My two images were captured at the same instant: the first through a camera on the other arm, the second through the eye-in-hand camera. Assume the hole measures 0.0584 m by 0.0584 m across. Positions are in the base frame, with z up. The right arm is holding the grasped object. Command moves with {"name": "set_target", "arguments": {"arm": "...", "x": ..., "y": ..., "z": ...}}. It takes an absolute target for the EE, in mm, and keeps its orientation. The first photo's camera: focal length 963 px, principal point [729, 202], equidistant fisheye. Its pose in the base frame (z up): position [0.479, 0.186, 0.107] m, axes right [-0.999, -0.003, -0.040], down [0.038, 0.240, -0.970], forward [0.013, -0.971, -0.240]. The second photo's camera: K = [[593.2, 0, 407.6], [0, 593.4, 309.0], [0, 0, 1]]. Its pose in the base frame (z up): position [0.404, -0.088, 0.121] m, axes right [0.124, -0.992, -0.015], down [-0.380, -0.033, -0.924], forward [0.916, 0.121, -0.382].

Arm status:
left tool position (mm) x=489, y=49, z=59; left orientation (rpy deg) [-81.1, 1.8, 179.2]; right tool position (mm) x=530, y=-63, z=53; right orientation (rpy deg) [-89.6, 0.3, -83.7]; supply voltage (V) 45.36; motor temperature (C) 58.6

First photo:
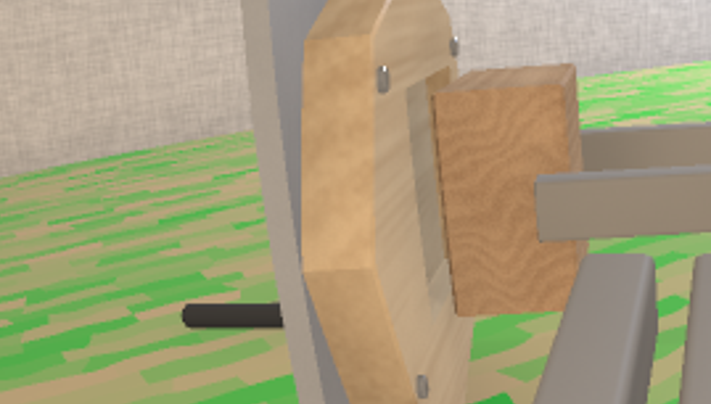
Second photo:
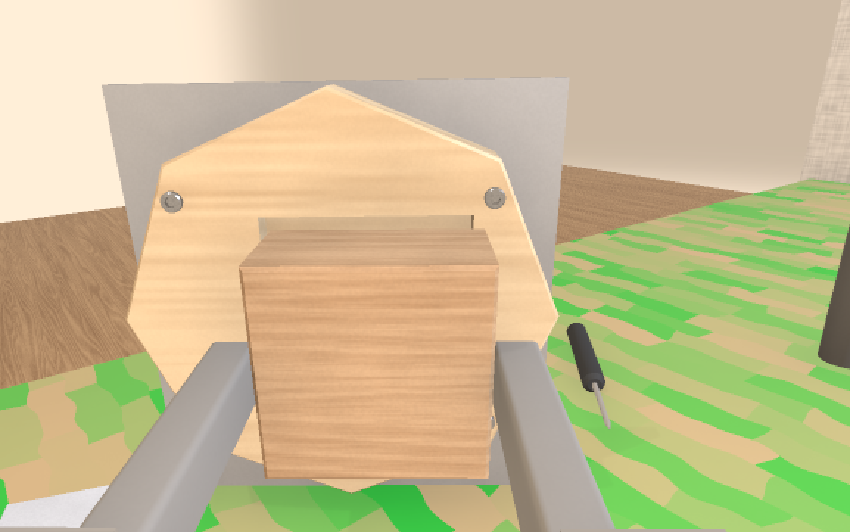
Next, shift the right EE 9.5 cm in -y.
{"name": "set_target", "arguments": {"arm": "right", "x": 530, "y": -158, "z": 53}}
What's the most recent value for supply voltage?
45.36 V
